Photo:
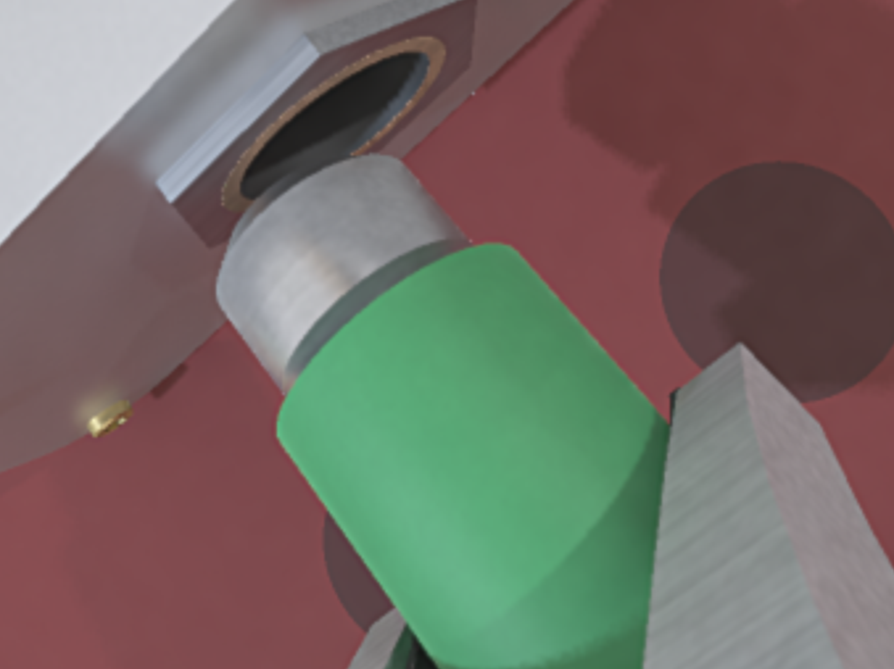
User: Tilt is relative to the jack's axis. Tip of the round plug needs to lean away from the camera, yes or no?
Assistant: No

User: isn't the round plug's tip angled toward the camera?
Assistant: no

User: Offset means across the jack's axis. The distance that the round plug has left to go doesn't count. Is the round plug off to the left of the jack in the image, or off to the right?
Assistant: It's off to the left.
